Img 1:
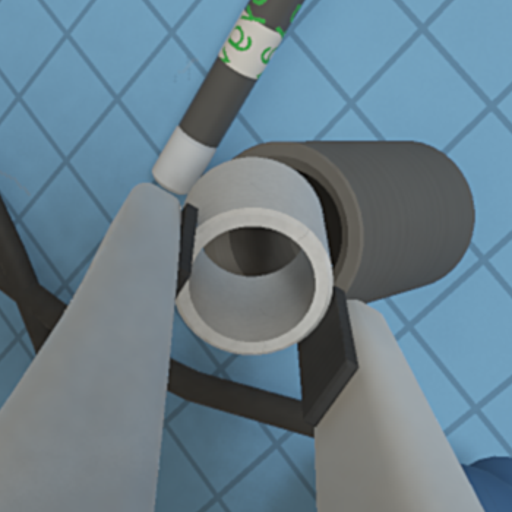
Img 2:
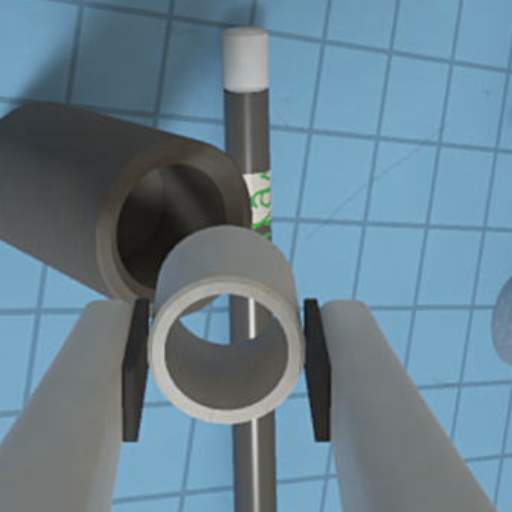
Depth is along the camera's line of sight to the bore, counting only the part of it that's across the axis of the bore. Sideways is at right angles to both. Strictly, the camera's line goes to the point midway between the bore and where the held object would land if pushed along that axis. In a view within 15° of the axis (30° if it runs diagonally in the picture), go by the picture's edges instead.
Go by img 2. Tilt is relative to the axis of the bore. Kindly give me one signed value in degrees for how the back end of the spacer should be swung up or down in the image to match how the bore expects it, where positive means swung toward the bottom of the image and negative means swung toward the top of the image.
-18°
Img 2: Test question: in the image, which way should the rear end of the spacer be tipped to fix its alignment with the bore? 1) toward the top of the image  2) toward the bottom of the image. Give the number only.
1
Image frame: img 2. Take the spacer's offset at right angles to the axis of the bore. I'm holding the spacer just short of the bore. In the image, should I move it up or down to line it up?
up
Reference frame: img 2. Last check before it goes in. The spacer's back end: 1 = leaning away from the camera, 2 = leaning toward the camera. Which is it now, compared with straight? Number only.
2
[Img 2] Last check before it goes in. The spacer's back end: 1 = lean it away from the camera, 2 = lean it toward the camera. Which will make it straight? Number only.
1
